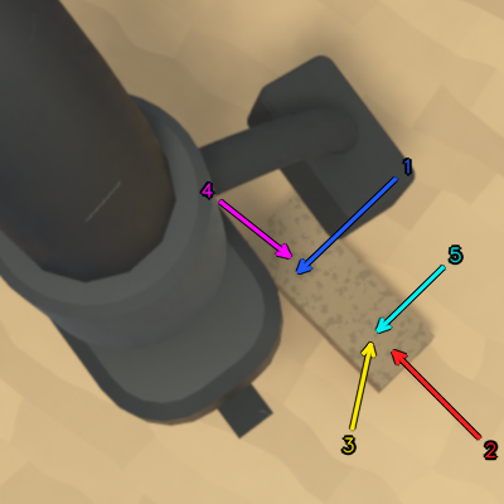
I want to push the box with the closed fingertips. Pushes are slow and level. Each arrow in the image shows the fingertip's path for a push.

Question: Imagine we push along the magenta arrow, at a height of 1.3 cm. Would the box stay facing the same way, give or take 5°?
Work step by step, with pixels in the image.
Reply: The push goes from [220, 202] to [288, 255].
In the image, it goes mostly right.
The center of mass is at [336, 294].
The push's line passes through the center of mass.
Pushing right, through the center of mass, slides it with almost no turn.
Answer: Yes
